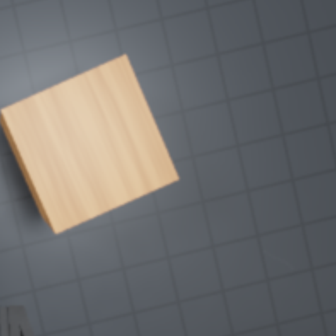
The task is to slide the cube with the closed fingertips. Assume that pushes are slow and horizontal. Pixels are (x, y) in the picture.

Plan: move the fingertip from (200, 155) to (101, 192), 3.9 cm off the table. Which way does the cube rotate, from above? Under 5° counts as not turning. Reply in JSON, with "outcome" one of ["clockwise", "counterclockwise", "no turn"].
{"outcome": "clockwise"}
